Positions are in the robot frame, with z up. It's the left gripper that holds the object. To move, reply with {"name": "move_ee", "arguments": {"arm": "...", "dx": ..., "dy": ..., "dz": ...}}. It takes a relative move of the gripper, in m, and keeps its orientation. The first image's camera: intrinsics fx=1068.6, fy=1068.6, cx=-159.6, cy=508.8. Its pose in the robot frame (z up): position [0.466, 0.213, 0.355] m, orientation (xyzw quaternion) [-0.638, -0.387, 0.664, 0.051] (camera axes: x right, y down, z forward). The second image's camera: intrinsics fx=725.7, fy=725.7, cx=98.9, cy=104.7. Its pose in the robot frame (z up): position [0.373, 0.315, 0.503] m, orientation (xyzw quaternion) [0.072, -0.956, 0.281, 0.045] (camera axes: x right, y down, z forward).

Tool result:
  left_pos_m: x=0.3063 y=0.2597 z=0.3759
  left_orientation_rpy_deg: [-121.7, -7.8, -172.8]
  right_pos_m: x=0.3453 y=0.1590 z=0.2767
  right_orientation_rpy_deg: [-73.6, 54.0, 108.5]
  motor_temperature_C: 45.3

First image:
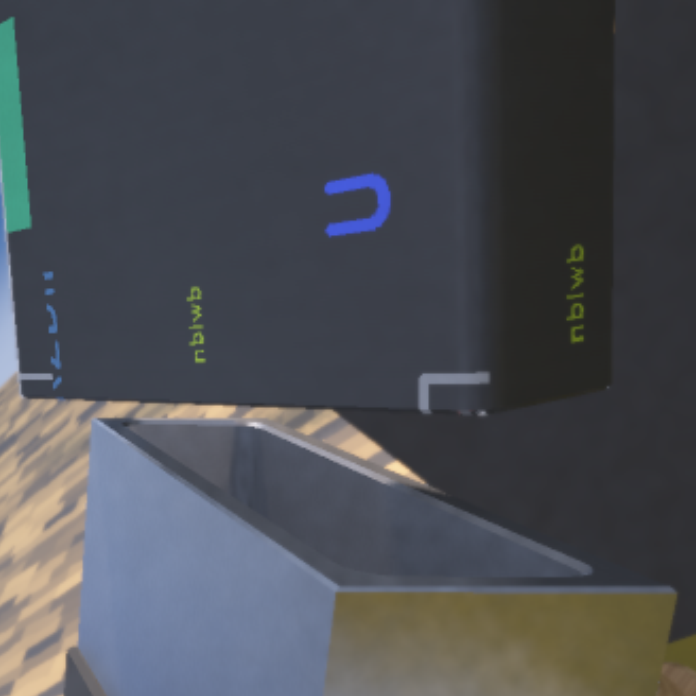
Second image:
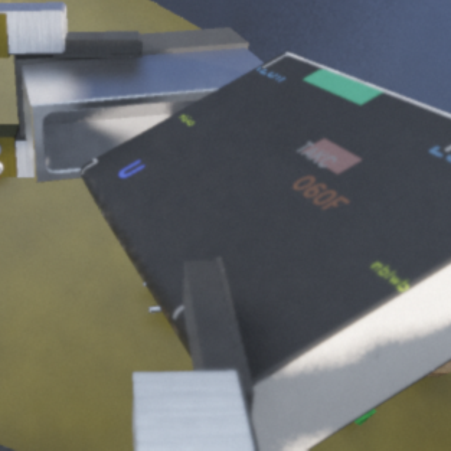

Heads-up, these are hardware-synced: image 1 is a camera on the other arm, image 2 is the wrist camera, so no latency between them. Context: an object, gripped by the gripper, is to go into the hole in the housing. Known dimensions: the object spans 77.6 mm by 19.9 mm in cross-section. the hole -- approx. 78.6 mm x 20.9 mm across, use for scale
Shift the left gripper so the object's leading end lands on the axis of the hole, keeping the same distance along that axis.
{"name": "move_ee", "arguments": {"arm": "left", "dx": 0.0077, "dy": 0.0038, "dz": -0.0025}}
